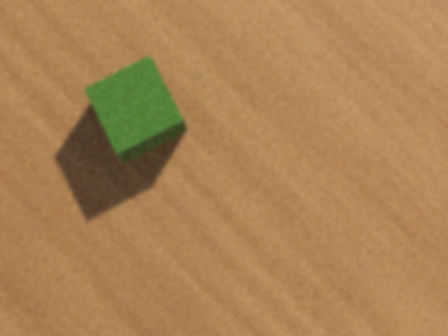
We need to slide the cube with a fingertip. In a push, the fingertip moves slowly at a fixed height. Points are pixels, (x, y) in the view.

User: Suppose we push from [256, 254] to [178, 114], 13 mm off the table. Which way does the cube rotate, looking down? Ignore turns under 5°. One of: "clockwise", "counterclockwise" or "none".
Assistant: counterclockwise
